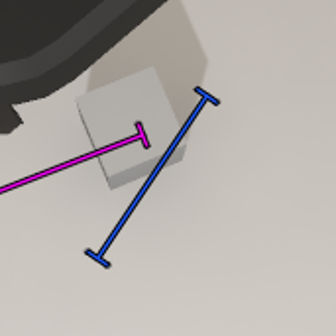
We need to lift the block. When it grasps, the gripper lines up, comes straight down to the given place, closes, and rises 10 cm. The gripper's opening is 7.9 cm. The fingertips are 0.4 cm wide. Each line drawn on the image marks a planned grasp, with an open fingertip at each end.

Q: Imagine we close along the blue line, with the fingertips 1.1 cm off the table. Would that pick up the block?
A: No
